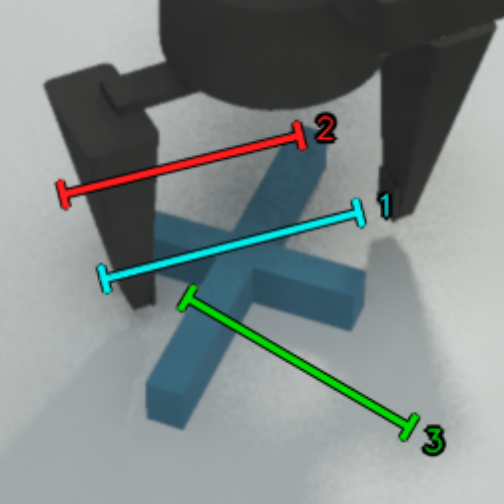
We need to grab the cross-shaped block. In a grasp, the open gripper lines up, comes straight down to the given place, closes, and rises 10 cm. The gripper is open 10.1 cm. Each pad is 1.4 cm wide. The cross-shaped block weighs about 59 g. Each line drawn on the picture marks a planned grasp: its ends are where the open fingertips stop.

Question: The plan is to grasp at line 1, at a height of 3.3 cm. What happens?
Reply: The fingers miss it, and close on air.
